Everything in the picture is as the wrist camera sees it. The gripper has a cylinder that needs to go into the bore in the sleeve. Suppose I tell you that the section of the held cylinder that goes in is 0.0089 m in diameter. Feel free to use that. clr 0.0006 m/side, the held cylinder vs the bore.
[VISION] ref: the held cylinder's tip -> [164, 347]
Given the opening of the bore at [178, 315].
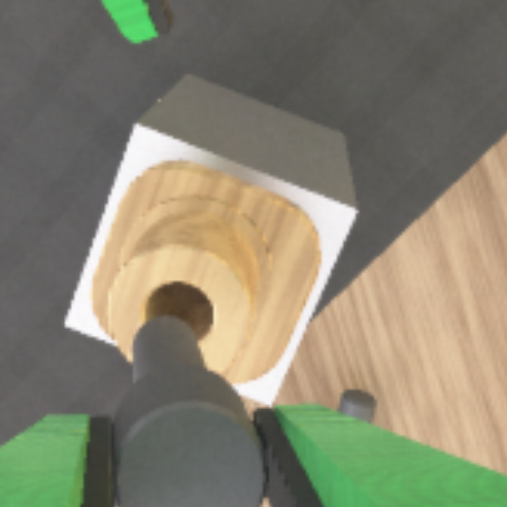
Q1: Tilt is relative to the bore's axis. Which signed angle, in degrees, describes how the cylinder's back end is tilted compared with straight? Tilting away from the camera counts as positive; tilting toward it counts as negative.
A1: -13°
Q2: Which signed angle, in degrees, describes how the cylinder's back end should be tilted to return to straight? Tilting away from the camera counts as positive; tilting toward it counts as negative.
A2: +13°
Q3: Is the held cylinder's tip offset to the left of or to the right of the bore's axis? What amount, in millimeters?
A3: Left, 0.4 mm
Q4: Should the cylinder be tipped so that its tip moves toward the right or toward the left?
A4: Its tip should move toward the right.
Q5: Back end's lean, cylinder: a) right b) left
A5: a
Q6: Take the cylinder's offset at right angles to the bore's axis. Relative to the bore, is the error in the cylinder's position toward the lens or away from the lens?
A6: Away from the lens
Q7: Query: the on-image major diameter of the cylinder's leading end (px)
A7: 54 px
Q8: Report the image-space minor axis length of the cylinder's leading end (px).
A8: 53 px
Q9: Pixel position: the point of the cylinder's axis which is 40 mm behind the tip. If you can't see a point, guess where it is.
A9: [183, 442]
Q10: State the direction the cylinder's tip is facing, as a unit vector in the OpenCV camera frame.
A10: [-0.06, -0.13, 0.99]
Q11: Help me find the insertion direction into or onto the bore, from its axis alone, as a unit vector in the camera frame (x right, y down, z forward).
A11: [0.13, -0.29, 0.95]
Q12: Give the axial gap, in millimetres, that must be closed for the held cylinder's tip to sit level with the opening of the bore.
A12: 9.8 mm
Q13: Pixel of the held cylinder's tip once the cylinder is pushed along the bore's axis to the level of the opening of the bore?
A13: [174, 321]
